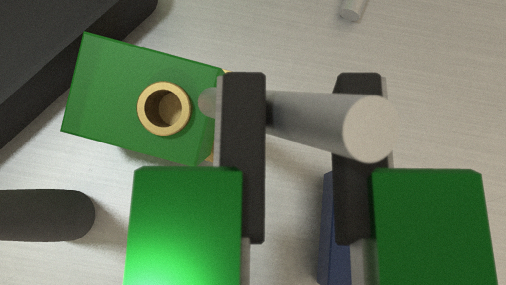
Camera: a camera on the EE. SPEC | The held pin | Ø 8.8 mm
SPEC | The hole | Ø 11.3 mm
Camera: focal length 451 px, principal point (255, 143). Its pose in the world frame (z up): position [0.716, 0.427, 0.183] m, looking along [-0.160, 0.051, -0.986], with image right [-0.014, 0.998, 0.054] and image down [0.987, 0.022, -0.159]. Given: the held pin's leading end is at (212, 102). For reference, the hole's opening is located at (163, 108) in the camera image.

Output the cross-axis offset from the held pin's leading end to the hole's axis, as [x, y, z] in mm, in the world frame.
[1.9, -14.8, -1.3]
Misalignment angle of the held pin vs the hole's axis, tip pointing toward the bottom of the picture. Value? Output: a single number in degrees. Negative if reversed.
-4
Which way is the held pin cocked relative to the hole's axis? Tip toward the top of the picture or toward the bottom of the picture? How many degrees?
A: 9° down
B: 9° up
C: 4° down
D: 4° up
D
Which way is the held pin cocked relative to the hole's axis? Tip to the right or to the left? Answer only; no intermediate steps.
left
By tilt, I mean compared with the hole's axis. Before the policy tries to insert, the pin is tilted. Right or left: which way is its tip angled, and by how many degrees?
Left, 21 degrees
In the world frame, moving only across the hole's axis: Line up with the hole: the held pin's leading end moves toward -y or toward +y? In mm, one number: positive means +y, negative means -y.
-14.8
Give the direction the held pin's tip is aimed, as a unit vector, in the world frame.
[-0.27, -0.31, -0.91]
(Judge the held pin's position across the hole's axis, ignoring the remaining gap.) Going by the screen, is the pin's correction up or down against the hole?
The correction is down on the screen.
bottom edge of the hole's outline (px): (163, 127)
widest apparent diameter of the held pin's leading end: 30 px
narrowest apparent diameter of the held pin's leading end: 29 px
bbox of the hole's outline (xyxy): [144, 89, 181, 127]
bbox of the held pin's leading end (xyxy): [197, 87, 226, 117]
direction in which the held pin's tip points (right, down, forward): [-0.35, -0.13, 0.93]
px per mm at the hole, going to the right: 3.4
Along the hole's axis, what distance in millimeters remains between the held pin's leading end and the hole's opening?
Can't tell exactly when looking along the axis: probably 0 to 12 mm. A side view would help.
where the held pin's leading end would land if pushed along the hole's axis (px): (213, 102)
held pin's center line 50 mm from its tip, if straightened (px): (184, 96)
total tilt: 21°
